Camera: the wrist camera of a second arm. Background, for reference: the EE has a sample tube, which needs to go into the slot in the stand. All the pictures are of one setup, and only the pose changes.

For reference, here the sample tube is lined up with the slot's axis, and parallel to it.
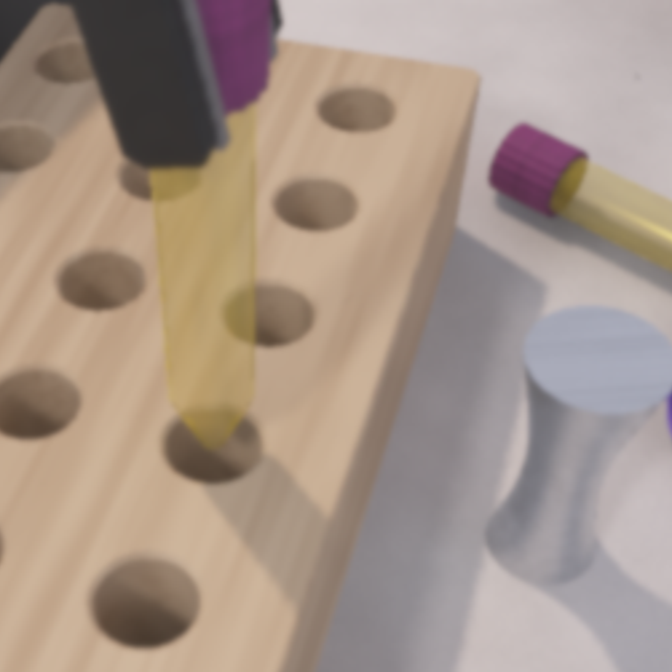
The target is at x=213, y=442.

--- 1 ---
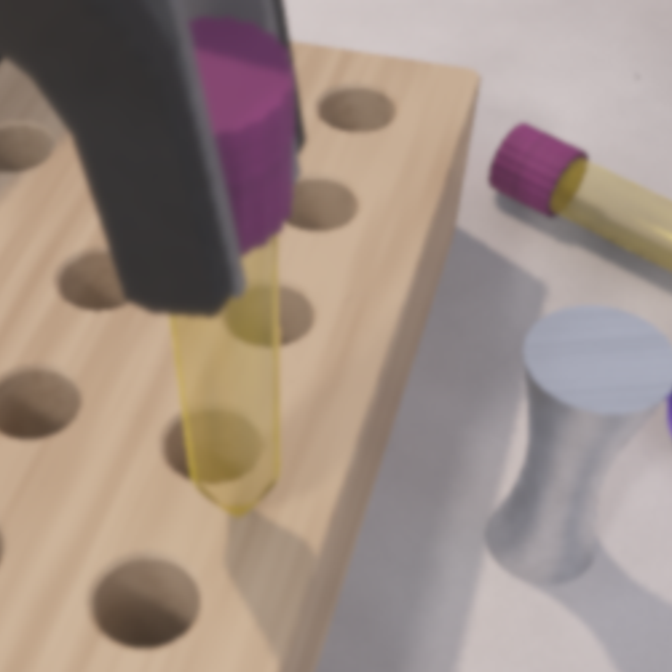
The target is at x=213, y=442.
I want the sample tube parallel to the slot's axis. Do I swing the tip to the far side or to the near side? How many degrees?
Near side, 7.4°
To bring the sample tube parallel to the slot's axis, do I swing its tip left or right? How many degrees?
Left, 1.8°
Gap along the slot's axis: 0 mm

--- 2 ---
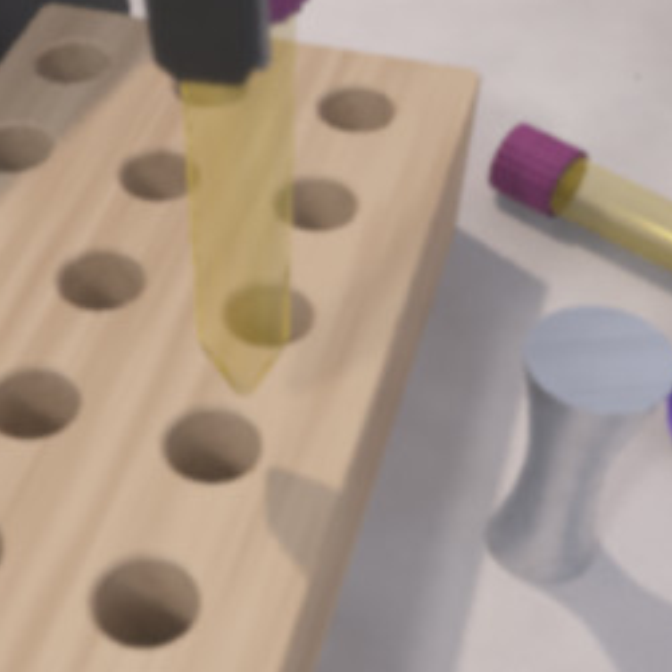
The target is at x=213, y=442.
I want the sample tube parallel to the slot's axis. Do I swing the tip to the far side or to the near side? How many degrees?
Near side, 1.8°
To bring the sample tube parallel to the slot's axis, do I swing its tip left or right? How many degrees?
Left, 0.6°
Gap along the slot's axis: 10 mm

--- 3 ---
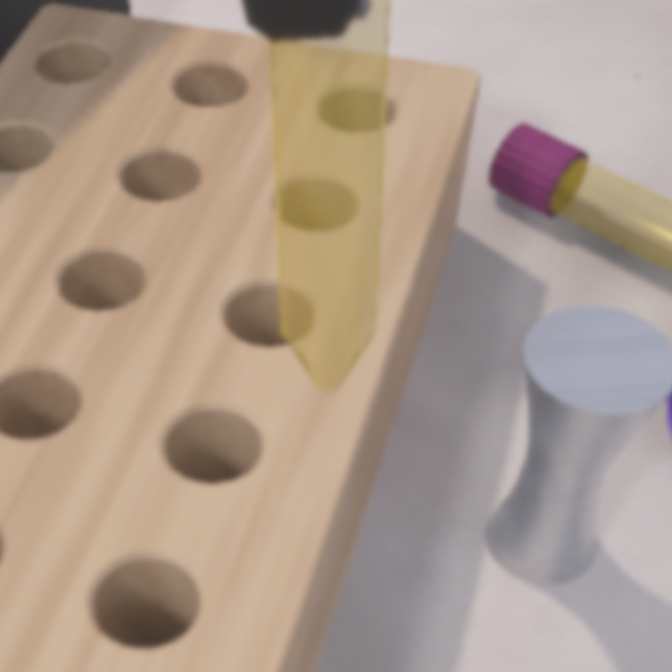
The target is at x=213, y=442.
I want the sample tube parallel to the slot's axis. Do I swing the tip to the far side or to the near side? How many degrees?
Far side, 0.8°
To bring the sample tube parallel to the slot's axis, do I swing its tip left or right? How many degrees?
Left, 2.9°
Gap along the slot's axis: 15 mm

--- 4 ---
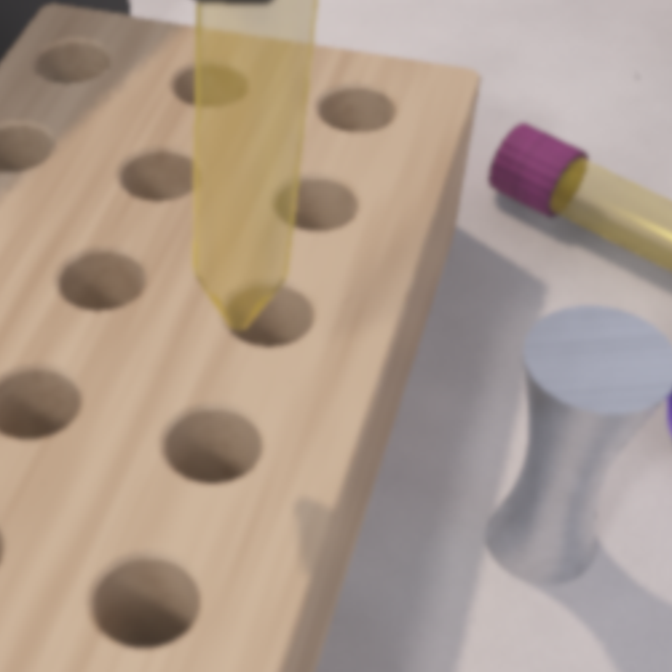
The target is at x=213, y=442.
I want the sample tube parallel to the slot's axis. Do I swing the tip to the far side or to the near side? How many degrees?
Near side, 6.6°
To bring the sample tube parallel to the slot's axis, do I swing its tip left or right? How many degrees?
Right, 2.6°
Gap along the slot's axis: 20 mm

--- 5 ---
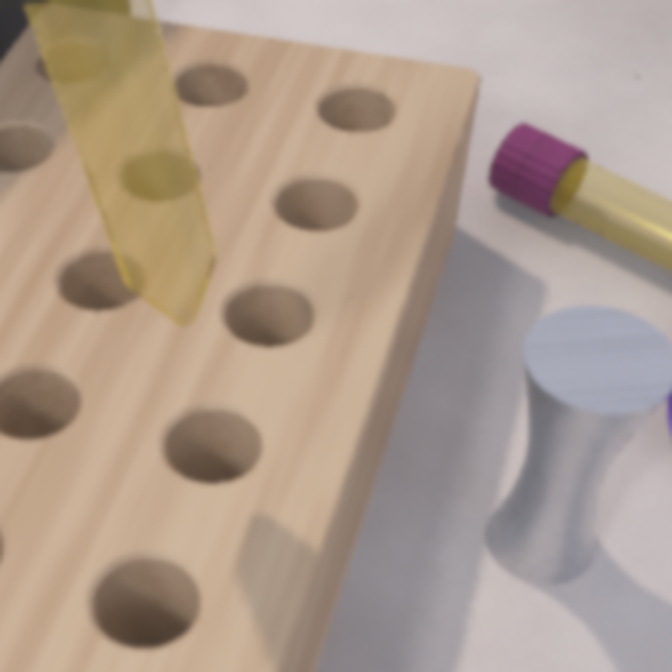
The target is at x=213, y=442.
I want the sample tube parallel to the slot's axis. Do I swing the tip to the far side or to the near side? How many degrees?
Near side, 7.0°
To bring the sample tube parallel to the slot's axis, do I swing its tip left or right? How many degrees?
Left, 8.9°
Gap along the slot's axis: 22 mm
